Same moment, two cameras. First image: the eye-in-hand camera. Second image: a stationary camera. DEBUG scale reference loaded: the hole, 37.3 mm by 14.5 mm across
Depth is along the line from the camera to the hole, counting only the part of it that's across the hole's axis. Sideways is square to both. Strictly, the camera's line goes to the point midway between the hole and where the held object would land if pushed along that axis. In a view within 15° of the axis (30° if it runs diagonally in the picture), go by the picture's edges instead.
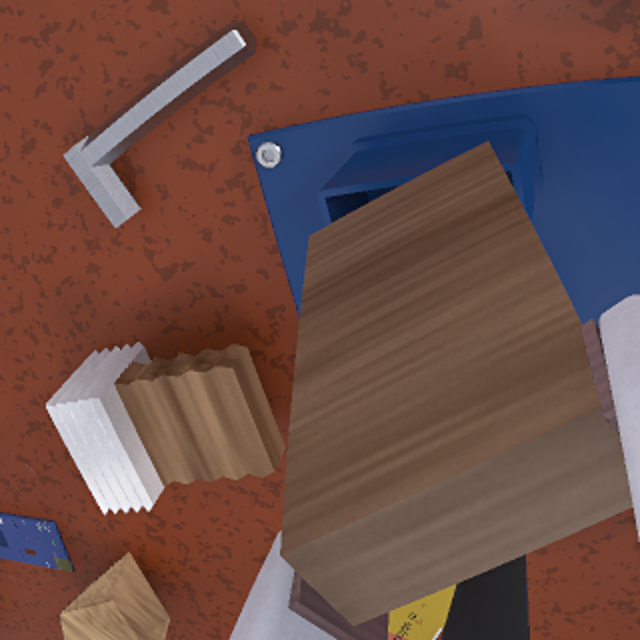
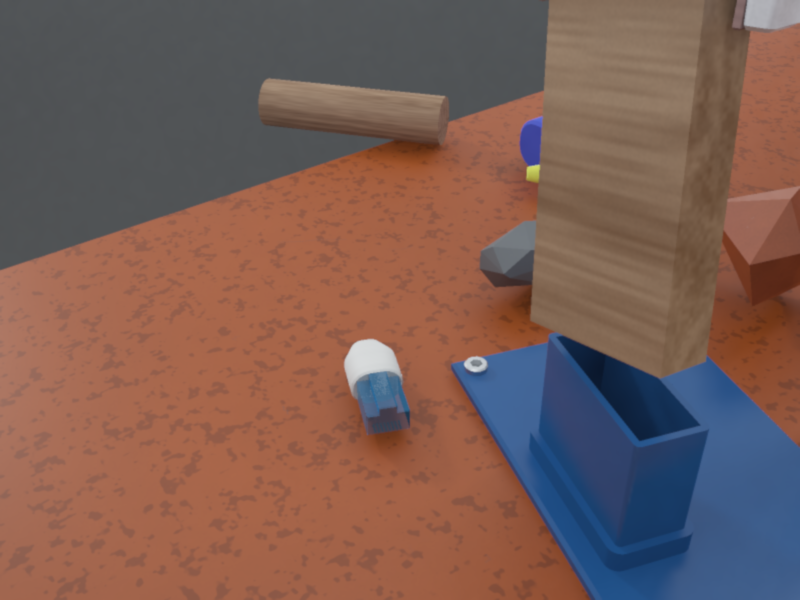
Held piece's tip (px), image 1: (414, 218)
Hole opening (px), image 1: (422, 217)
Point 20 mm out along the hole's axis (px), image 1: (403, 255)
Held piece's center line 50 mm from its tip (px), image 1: (442, 366)
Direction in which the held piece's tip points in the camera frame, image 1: [-0.13, -0.64, 0.76]
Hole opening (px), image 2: (623, 378)
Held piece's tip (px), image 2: (613, 340)
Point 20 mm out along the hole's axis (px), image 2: (636, 303)
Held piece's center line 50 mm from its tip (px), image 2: (635, 102)
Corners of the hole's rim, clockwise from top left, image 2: (555, 336), (610, 325), (701, 425), (639, 441)
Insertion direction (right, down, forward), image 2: [0.01, 0.82, 0.57]
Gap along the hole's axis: 11 mm
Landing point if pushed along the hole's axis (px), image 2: (607, 378)
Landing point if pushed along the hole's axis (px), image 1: (424, 200)
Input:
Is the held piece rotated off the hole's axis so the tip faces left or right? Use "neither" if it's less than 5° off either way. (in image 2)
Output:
neither
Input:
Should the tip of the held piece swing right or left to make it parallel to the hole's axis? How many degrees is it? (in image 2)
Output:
Left, 3°
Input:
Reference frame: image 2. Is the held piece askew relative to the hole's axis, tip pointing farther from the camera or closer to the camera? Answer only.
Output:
Closer
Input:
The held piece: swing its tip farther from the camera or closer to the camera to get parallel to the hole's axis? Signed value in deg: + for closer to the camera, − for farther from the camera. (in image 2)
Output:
-14
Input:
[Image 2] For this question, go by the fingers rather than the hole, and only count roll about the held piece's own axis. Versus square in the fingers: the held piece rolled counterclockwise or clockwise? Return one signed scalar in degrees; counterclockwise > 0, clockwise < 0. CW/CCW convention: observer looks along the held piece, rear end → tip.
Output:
-13
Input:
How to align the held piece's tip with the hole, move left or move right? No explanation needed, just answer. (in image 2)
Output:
Right
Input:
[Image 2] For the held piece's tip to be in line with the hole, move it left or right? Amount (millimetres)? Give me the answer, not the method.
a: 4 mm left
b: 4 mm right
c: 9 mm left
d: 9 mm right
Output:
b
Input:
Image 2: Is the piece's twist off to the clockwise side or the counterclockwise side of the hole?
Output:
counterclockwise
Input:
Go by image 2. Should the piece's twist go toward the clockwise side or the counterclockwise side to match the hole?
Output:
clockwise
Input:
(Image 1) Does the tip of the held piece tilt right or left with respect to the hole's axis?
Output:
Left
